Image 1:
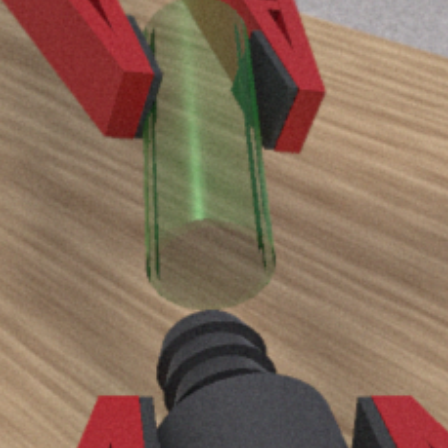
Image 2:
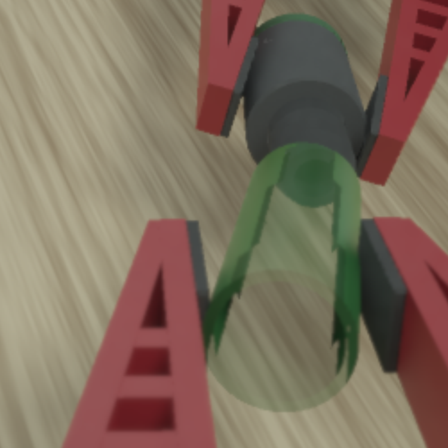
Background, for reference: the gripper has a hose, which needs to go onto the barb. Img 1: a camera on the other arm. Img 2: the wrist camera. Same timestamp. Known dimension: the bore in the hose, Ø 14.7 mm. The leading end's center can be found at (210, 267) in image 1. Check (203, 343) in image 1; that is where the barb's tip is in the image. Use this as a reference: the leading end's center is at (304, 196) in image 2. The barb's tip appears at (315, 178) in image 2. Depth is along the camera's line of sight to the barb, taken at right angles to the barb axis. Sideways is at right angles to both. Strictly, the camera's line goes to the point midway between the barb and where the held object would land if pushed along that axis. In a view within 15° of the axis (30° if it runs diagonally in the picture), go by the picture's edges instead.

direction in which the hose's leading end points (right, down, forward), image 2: [0.21, -0.30, 0.93]
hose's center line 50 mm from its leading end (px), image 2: (280, 333)
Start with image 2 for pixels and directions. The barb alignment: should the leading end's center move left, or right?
right
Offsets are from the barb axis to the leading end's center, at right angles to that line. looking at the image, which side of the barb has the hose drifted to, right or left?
left
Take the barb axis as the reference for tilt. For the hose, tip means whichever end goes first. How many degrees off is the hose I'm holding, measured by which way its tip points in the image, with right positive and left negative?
6°
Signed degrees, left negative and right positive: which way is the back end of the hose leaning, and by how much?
-6°
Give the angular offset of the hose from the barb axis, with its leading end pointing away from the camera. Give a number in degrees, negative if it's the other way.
11
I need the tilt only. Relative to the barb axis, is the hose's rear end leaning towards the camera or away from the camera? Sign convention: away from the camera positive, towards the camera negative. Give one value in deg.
-11
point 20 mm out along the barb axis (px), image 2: (327, 239)
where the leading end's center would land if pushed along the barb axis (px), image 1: (234, 325)
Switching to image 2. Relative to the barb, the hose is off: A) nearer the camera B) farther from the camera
A
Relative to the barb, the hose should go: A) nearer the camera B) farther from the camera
B
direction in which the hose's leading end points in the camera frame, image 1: [-0.02, 0.76, -0.65]
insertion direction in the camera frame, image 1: [0.16, 0.66, -0.73]
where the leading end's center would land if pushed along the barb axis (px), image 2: (298, 160)
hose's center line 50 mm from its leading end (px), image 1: (195, 51)
